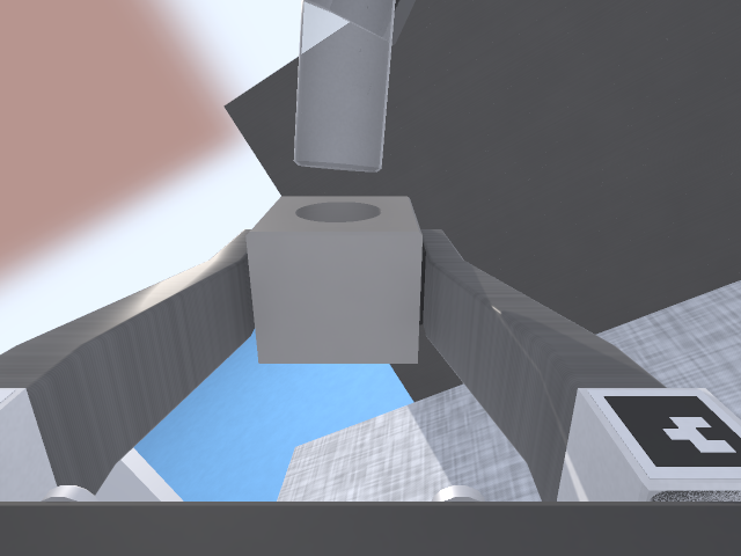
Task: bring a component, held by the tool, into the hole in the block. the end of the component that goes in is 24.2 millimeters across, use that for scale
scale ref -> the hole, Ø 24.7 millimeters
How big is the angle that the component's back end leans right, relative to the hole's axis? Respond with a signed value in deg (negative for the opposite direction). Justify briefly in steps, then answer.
Tip at (337, 168)
30 mm back along its center line: (345, 53)
If it were straight, that would be at (334, 49)
The difference has a component of 10.9 px right
At about 3.86 px/mm, that's 10.9 / 3.86 = 2.8 mm
Its back end leans asin(2.8 / 30) = 5° that way, so its tip points left
Final answer: 5
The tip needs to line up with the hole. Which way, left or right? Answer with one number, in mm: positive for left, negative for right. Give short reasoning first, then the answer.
Tip at (337, 168), hole at (338, 211)
Gap along the axis ≈ 12.0 mm
Pushed straight in, it lands at (338, 211)
Its miss has a component of 0.1 px right
Scale that way ≈ 3.5 px/mm
Offset = 0.1 / 3.5 = 0.0 mm
Final answer: 0.0
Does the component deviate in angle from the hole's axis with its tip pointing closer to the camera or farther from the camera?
closer
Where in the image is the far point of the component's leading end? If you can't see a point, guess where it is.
(337, 169)
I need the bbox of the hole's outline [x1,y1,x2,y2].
[295, 201, 381, 222]
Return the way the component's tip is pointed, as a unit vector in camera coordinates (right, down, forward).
[-0.08, 0.98, 0.18]
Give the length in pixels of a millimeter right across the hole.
3.5
